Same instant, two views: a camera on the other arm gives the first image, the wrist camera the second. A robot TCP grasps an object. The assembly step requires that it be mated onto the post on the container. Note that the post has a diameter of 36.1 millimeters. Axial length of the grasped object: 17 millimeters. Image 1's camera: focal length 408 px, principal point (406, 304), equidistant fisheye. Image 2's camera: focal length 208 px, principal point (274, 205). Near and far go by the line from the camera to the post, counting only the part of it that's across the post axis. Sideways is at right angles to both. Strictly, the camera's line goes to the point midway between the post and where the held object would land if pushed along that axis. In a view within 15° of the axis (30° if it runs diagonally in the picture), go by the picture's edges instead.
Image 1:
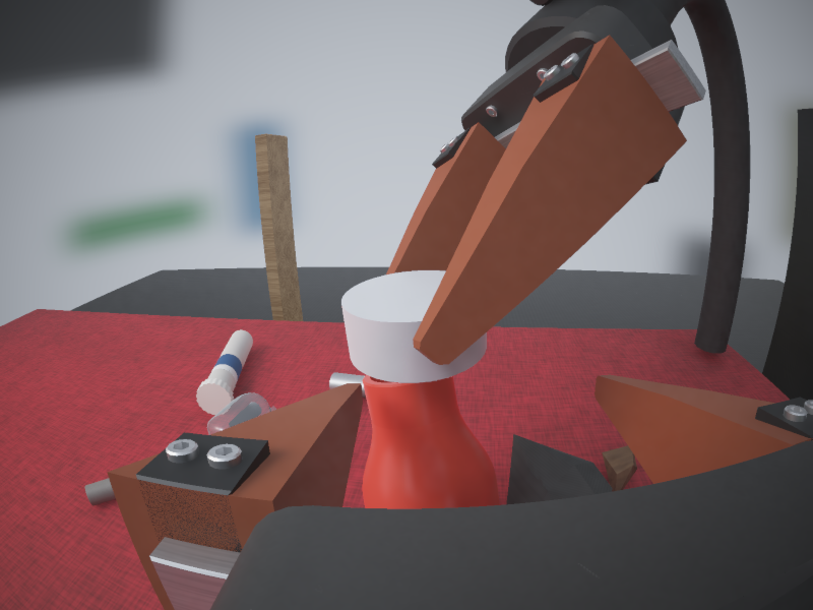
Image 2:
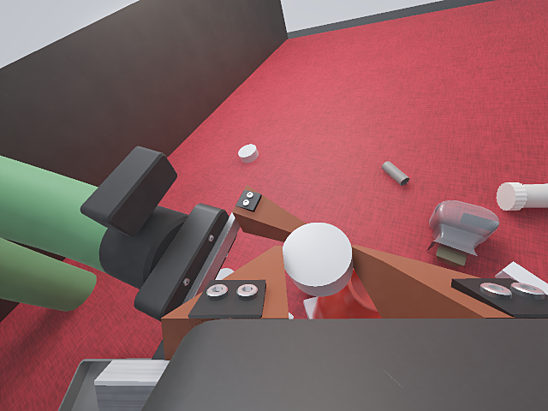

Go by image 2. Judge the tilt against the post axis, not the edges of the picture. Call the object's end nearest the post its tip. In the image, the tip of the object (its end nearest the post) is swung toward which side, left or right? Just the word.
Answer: right
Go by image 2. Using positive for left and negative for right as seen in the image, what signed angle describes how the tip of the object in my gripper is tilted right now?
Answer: -13°
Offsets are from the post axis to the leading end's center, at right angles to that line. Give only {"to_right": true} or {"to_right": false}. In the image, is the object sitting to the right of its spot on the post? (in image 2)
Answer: {"to_right": false}
